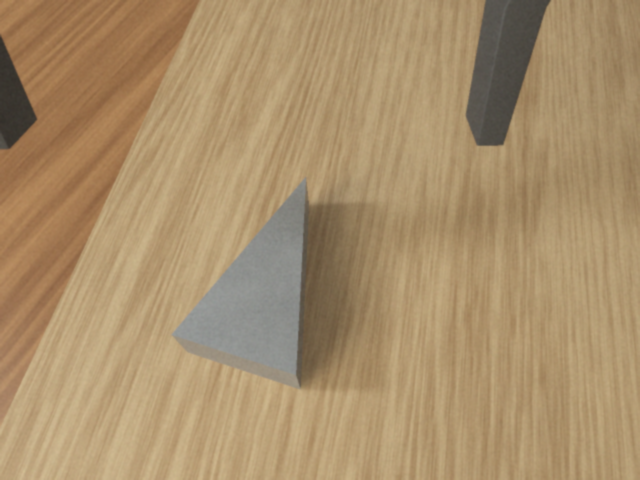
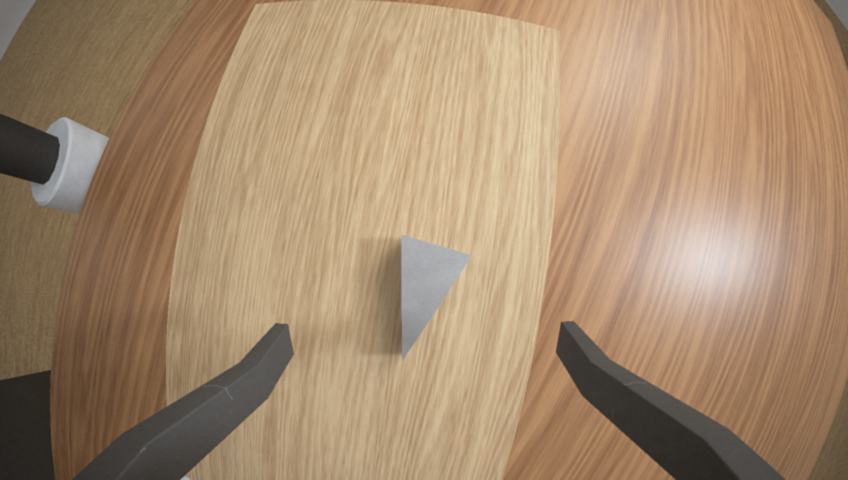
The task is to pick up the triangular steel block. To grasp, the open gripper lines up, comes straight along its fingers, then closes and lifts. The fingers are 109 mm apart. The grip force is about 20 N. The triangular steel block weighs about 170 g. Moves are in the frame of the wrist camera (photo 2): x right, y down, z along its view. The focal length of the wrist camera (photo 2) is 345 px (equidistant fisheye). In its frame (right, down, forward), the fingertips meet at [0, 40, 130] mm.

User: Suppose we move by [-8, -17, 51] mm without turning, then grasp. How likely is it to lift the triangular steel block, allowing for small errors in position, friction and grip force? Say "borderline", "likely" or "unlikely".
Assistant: borderline

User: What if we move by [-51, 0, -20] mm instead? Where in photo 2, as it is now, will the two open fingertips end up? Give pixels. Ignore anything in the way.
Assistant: [165, 339] and [434, 360]

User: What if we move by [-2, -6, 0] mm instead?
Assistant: [285, 324] and [554, 322]

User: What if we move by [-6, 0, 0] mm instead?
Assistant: [278, 338] and [545, 338]

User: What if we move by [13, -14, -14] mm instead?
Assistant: [308, 316] and [604, 309]

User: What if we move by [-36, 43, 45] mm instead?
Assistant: [268, 384] and [458, 392]

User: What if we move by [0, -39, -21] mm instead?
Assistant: [264, 244] and [584, 241]

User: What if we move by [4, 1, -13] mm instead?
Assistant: [287, 352] and [578, 348]
